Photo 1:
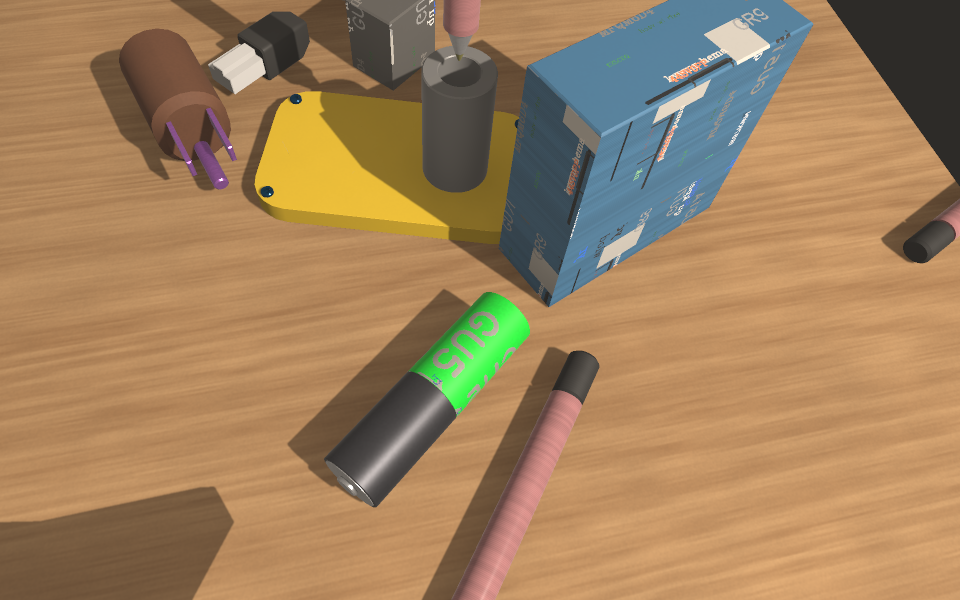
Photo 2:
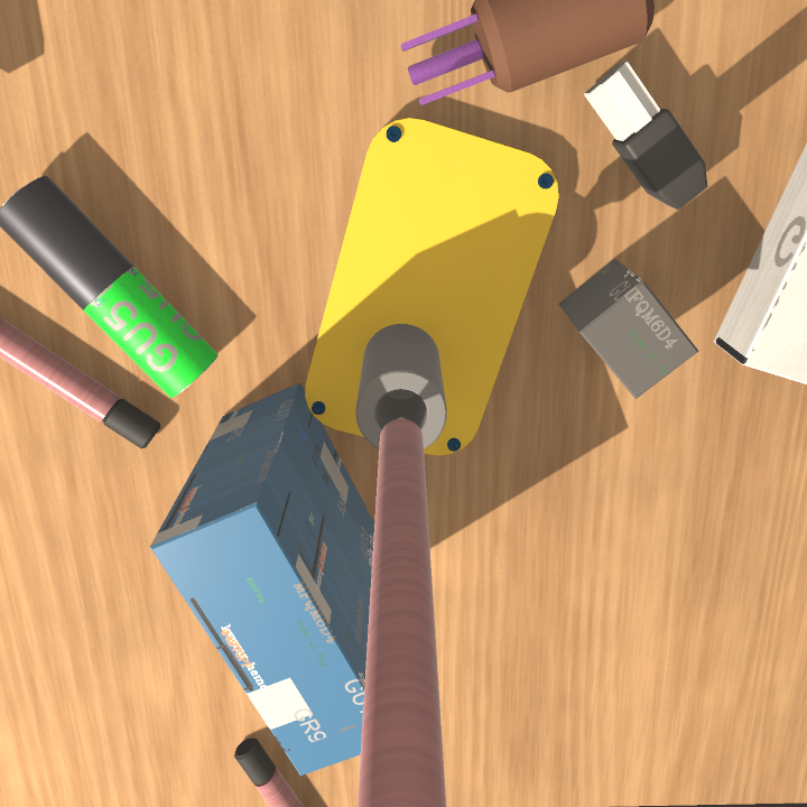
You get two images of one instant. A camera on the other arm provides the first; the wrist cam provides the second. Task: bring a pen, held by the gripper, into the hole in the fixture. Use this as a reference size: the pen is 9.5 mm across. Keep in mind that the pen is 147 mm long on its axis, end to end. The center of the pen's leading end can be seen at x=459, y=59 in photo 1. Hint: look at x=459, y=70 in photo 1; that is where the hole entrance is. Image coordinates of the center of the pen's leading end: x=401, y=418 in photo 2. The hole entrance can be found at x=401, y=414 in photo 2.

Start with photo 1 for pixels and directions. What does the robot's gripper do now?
It's lined up and straight, so push it straight in.
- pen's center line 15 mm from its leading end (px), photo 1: x=461, y=13
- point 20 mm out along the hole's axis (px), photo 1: x=462, y=10
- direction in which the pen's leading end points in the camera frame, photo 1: [-0.07, 0.50, 0.86]
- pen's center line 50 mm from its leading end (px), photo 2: x=401, y=526
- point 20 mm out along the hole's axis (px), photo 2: x=401, y=448
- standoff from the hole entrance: 3.9 mm
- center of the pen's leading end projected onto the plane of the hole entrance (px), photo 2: x=401, y=412
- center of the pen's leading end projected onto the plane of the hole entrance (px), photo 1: x=458, y=70
